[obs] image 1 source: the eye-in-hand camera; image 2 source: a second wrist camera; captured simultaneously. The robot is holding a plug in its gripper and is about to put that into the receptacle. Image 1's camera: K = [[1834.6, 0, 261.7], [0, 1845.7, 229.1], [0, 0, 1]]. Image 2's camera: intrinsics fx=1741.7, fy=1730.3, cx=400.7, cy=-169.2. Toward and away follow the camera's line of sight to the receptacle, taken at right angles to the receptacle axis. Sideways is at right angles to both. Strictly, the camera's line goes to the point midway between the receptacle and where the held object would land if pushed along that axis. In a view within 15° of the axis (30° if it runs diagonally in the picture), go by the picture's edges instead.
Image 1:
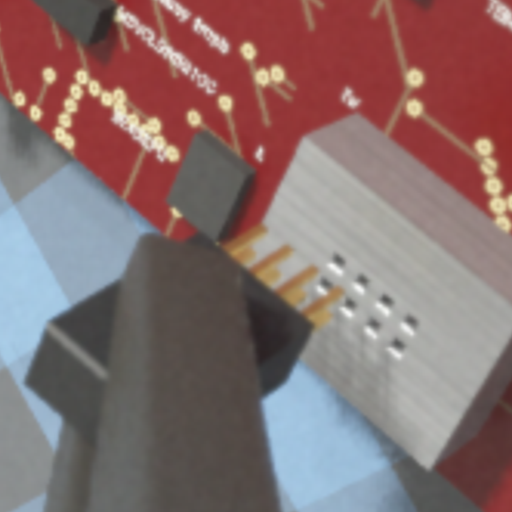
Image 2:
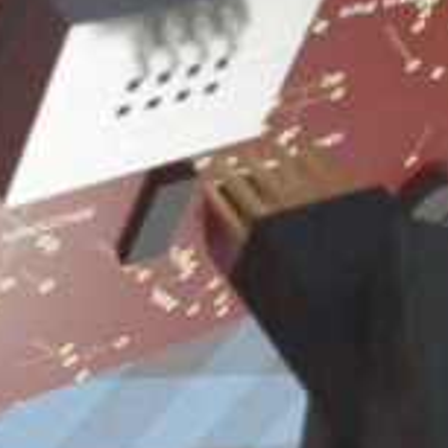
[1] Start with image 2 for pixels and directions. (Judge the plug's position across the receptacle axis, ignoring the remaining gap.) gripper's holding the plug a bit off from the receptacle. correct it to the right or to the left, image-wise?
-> to the left
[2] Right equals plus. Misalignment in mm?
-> 1.3 mm
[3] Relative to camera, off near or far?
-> Far
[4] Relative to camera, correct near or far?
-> Near
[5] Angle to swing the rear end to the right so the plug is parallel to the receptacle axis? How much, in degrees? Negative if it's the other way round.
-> 0
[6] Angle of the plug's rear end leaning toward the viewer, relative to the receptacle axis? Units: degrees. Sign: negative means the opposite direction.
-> +4
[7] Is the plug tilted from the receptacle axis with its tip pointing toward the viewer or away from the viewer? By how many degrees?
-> Away, 4°
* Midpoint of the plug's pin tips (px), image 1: (295, 272)
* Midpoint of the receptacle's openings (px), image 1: (367, 304)
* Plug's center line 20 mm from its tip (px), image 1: (129, 382)
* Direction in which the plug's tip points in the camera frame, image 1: [0.57, -0.35, 0.74]
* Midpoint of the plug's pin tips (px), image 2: (254, 163)
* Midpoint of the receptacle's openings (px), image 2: (173, 87)
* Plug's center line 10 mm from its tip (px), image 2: (332, 265)
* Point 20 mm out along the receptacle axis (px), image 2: (335, 301)
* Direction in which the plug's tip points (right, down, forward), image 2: [-0.57, -0.58, 0.58]
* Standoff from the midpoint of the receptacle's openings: 6.3 mm
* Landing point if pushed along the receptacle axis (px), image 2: (207, 101)
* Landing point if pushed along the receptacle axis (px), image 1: (342, 247)
